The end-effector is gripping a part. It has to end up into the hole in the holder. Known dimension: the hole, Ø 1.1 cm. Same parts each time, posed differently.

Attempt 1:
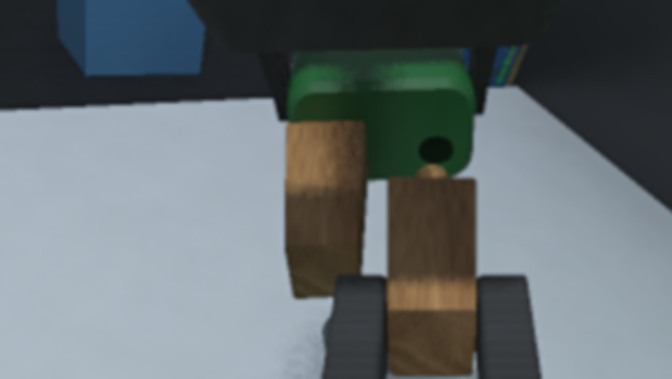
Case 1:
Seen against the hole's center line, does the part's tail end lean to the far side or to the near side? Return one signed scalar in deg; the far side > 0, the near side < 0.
-9
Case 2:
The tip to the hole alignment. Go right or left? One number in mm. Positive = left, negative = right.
-3
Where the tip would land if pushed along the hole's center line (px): (427, 152)

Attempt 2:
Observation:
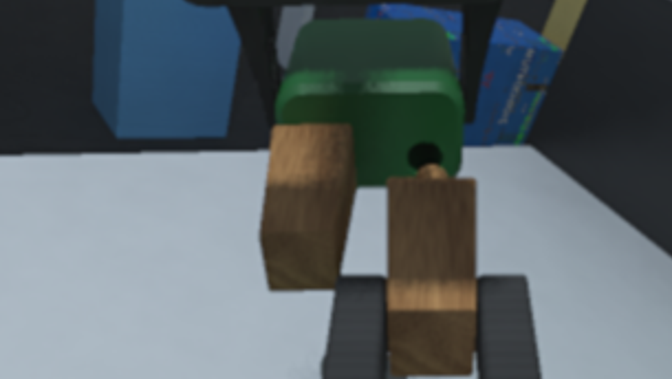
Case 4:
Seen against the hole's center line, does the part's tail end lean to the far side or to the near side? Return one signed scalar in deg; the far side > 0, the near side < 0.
-3
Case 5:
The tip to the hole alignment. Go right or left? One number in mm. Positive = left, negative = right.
+1
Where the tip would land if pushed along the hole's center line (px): (429, 160)
